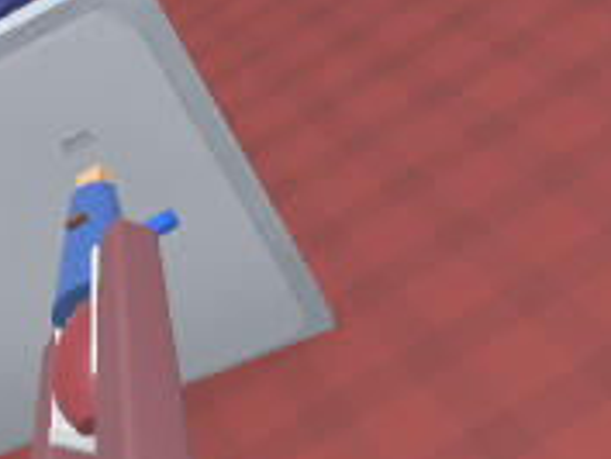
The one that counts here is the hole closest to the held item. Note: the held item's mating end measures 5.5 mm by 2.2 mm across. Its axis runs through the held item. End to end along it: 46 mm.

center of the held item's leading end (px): (92, 173)
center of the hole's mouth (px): (78, 142)
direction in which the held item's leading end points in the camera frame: [-0.02, -0.64, 0.77]
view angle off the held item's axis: 38 degrees
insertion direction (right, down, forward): [-0.01, -0.59, 0.81]
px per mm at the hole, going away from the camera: 5.5
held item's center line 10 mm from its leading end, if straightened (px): (92, 213)
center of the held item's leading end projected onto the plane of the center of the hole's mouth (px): (92, 158)

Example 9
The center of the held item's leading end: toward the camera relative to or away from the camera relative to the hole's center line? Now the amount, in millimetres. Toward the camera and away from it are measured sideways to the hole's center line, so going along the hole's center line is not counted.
2.9 mm away

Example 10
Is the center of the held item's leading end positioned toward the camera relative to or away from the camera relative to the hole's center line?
away

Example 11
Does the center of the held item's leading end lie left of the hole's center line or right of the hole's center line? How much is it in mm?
2.1 mm right

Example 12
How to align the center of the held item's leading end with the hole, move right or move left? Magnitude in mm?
2.1 mm left

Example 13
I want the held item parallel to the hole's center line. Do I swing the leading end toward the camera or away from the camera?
away

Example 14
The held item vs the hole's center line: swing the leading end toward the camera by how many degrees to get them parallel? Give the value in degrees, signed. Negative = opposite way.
-4
